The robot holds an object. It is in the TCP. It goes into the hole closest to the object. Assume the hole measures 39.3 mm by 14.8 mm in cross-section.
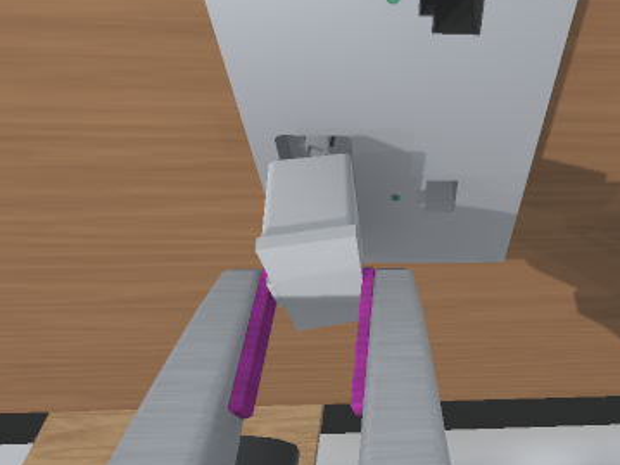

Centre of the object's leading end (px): (322, 209)
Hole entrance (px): (323, 196)
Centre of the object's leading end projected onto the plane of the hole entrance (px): (325, 191)
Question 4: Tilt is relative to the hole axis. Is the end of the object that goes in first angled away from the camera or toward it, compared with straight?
toward
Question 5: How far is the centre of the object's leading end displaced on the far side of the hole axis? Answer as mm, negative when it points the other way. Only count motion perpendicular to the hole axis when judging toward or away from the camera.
-2.1
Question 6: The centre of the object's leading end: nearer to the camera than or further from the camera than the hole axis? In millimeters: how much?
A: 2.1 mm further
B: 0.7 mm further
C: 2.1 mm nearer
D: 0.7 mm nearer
C
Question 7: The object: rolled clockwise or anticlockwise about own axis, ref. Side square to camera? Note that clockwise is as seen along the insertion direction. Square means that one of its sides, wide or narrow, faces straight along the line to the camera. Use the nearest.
Anticlockwise
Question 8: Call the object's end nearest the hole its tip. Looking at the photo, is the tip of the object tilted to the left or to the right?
To the left.
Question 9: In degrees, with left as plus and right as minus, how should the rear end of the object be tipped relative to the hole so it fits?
+10°
